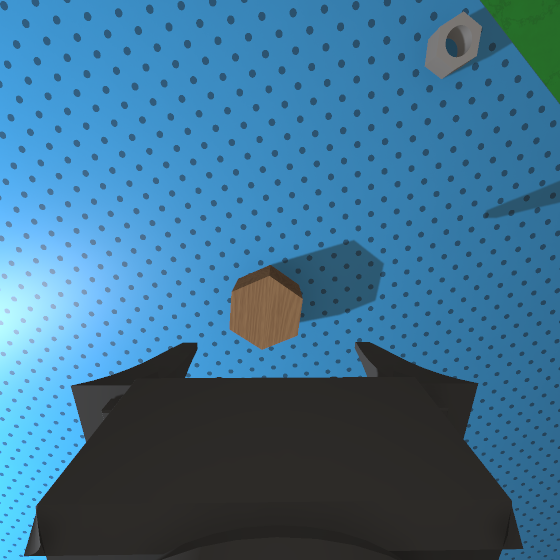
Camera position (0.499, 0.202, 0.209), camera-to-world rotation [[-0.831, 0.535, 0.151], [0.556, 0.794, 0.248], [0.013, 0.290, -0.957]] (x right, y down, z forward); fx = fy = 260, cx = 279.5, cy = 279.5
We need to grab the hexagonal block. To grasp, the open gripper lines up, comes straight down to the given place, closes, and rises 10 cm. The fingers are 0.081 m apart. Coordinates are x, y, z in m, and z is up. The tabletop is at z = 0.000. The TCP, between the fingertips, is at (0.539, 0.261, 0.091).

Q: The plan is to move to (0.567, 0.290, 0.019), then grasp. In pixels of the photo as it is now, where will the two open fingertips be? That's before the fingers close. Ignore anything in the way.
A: (218, 342) and (317, 341)

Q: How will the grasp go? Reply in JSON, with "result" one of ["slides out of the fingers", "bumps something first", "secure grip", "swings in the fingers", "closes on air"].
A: {"result": "slides out of the fingers"}

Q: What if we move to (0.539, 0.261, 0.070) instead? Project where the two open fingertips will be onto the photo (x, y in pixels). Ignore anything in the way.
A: (208, 327) and (345, 327)

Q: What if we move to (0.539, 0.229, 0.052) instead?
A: (182, 274) and (312, 274)

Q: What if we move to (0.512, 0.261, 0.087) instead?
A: (240, 315) and (397, 315)

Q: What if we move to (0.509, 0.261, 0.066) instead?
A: (249, 298) and (386, 297)

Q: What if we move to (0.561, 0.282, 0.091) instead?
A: (189, 393) and (337, 393)

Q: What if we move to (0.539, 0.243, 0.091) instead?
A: (173, 318) and (337, 317)

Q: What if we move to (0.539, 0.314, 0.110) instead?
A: (254, 444) and (417, 443)
